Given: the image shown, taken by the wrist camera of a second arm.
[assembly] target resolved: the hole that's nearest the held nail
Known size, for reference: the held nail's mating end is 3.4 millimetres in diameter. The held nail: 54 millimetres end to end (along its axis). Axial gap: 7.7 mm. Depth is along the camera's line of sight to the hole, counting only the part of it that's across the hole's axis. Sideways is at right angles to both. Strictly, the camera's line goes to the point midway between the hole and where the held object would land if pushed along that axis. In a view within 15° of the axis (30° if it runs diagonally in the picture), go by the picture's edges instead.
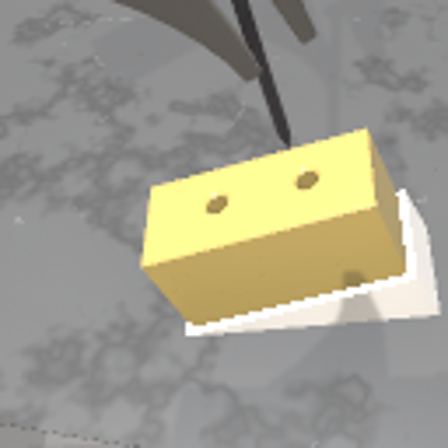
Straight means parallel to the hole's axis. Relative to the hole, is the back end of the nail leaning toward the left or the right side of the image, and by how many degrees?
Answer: Toward the right side, 8 degrees
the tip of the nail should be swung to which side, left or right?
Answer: right
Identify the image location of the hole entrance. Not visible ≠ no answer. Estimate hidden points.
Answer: (306,178)
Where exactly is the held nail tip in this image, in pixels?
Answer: (288,147)
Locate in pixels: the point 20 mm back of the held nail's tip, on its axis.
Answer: (267,84)
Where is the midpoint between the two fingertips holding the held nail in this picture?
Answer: (272,42)
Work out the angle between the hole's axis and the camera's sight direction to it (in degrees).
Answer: 45
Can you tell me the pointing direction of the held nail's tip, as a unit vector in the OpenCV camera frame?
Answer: [0.16, 0.71, 0.68]
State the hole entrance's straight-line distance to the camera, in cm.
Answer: 21.6 cm
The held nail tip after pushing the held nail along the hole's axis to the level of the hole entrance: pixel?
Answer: (299,167)
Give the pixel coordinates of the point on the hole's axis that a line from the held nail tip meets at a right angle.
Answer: (295,158)
